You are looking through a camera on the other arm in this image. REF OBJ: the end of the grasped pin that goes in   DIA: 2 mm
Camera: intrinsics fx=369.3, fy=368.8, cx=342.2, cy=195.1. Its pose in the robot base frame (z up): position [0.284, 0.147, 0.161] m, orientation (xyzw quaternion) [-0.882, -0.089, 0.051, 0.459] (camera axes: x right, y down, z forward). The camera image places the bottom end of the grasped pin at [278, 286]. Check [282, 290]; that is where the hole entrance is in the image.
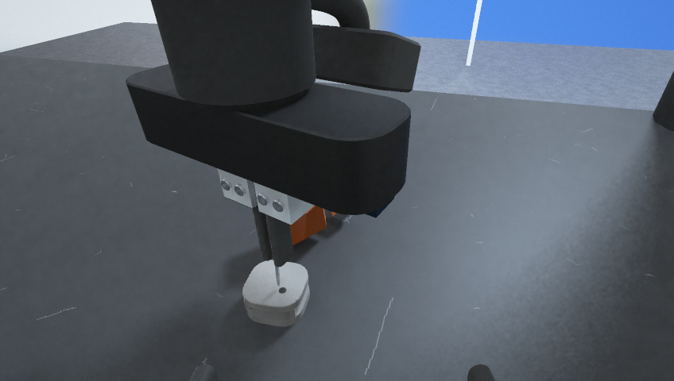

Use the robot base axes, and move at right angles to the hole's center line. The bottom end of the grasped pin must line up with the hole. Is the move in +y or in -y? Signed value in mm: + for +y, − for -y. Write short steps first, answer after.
Move right ≈ 1.5 mm, along [0.90, 0.44, 0.00]
Move away from the camera ≈ -2.1 mm, along [-0.44, 0.90, 0.00]
y: 1.5 × 0.44 + -2.1 × 0.9 = -1.2 mm
Answer: -1.2

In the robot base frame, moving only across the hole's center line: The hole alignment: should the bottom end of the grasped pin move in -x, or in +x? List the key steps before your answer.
Move right ≈ 1.5 mm, along [0.90, 0.44, 0.00]
Move away from the camera ≈ -2.1 mm, along [-0.44, 0.90, 0.00]
x: 1.5 × 0.9 + -2.1 × -0.44 = 2.3 mm
Answer: +x

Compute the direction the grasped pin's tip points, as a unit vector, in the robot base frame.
[-0.06, 0.02, -1.00]

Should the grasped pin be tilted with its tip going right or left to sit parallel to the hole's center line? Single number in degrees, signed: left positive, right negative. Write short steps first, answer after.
Tip at [278, 286]
10 mm back along its center line: [277, 272]
If it were straight, that would be at [276, 272]
The difference has a component of 0.9 px right
At about 2.09 px/mm, that's 0.9 / 2.09 = 0.4 mm
Its tail end leans asin(0.4 / 10) = 2° that way, so its tip points left
Answer: -2

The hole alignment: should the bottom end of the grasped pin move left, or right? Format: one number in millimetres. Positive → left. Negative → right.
-1.5

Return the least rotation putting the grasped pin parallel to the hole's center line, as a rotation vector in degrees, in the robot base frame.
[-1, -3, 0]

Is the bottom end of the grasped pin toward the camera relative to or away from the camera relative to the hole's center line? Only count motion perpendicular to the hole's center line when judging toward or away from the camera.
Away

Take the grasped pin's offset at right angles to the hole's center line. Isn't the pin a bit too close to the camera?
No
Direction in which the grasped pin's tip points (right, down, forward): [-0.04, 0.80, 0.60]
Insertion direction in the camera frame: [0.01, 0.82, 0.57]
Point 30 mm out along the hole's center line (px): [275, 246]
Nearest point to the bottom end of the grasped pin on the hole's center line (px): [282, 288]
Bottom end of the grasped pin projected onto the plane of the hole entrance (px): [279, 287]
